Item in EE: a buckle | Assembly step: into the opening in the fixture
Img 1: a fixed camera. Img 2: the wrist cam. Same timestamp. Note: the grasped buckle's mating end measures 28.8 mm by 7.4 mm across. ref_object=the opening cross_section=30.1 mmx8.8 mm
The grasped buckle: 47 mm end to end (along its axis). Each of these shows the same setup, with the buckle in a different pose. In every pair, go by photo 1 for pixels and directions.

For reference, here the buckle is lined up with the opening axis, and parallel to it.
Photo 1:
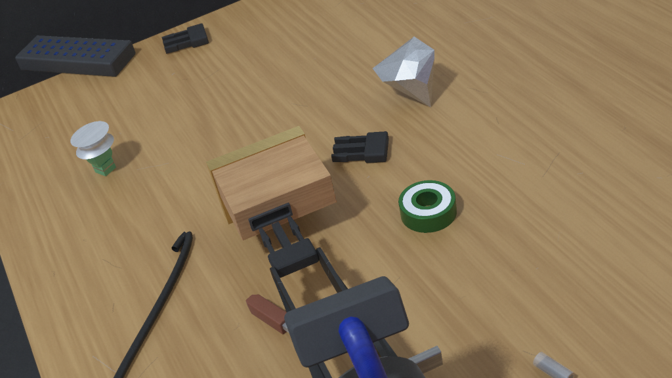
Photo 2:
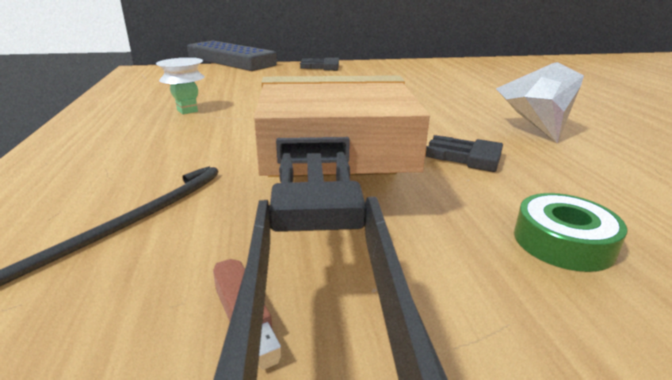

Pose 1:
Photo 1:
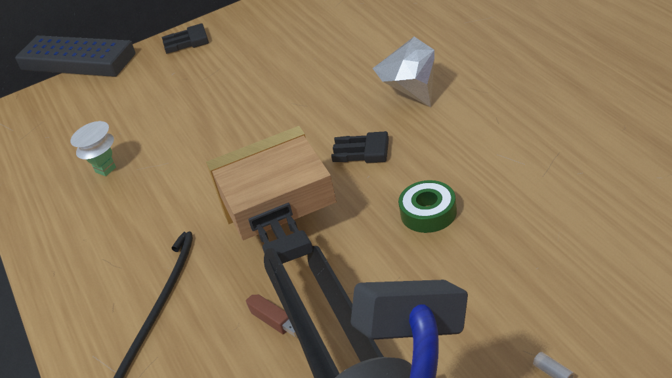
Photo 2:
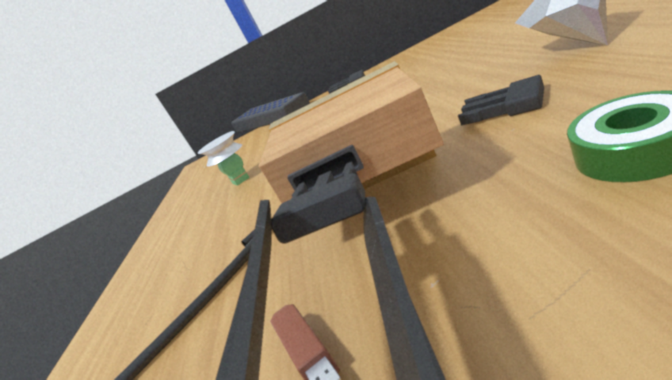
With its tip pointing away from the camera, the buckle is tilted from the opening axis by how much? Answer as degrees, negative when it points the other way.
10
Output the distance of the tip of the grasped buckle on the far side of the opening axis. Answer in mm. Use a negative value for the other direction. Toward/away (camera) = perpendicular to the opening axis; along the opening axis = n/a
2
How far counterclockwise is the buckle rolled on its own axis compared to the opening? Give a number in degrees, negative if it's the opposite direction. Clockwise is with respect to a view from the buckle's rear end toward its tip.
-1
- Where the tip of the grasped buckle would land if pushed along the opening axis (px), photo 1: [272, 220]

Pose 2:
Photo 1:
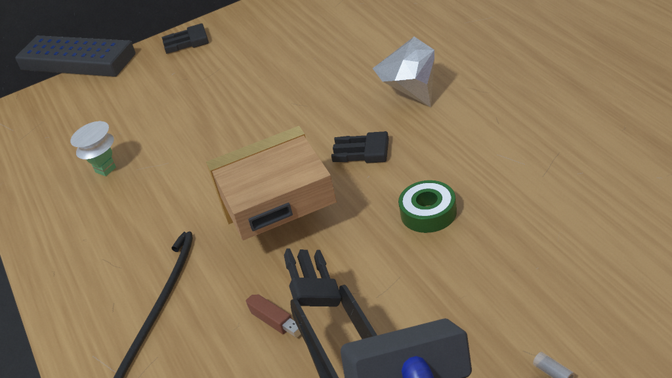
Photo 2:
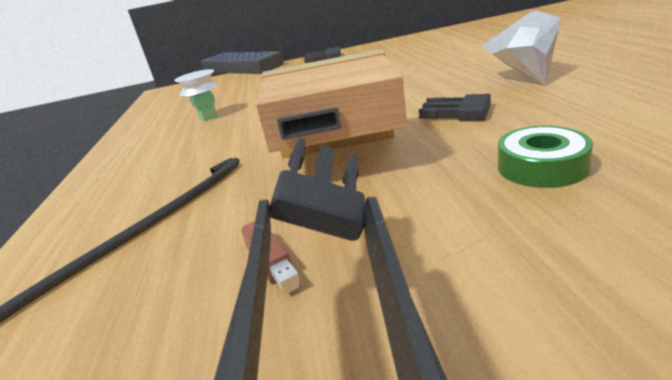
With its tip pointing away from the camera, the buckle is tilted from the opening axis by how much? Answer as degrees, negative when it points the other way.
-2
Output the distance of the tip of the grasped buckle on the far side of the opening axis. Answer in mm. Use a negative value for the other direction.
-2
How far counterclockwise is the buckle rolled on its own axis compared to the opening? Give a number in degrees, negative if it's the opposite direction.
-28
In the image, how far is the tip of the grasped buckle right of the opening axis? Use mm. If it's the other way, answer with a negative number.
7
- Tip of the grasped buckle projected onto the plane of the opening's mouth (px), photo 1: [278, 211]
